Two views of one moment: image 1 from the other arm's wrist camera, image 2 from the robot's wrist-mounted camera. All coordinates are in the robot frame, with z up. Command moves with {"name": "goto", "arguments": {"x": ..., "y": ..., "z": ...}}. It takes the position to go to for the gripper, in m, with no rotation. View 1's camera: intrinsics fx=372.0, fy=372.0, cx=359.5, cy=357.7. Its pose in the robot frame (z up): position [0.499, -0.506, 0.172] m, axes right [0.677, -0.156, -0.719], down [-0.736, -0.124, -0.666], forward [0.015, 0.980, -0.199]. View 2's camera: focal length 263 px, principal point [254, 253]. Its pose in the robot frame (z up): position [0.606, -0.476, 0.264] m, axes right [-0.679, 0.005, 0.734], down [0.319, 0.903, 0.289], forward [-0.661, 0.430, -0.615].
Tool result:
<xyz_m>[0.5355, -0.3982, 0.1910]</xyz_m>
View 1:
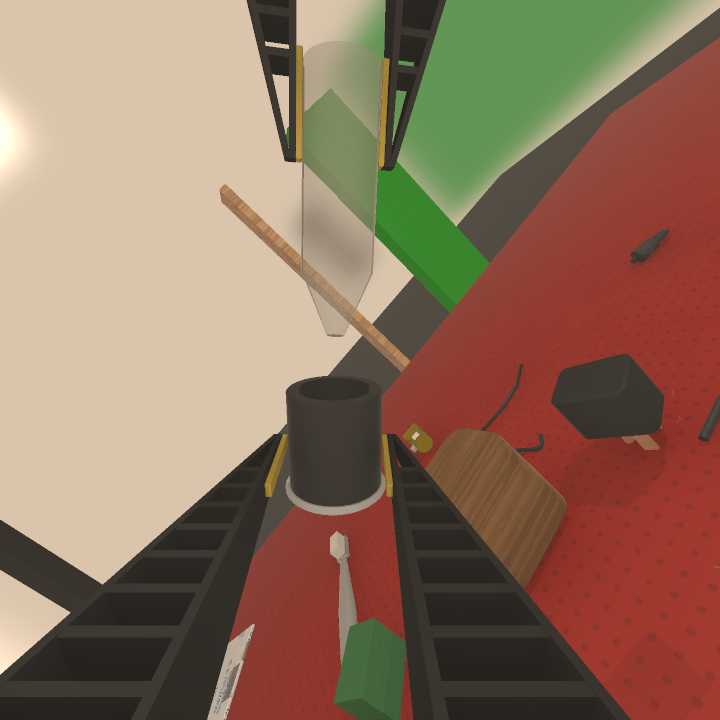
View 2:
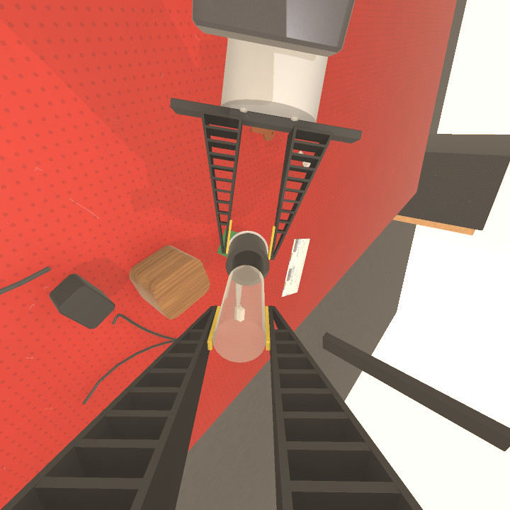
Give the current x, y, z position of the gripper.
[0.5355, -0.3982, 0.1910]
